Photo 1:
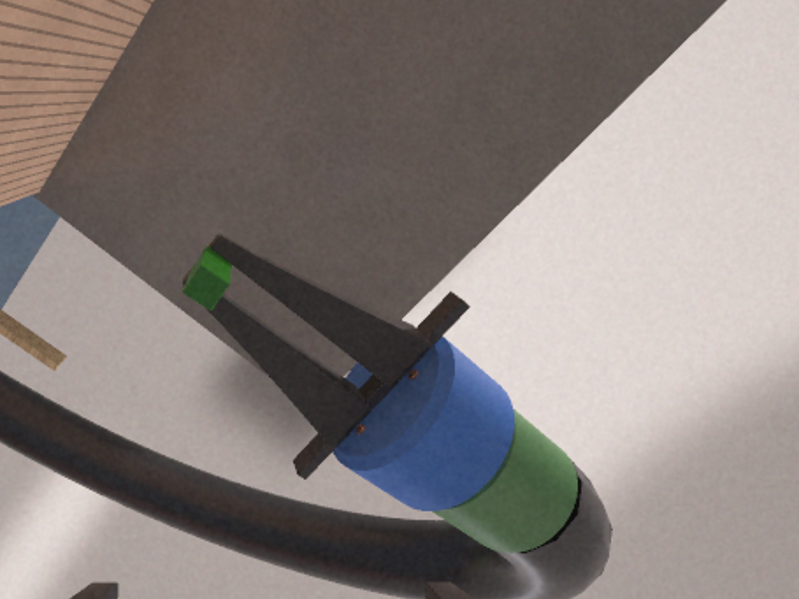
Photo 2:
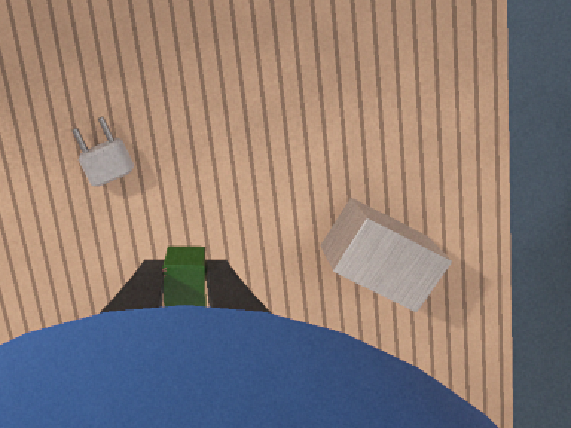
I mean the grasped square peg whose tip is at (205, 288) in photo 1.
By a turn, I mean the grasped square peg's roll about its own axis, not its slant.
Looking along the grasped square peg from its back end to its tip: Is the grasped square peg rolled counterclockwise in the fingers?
No
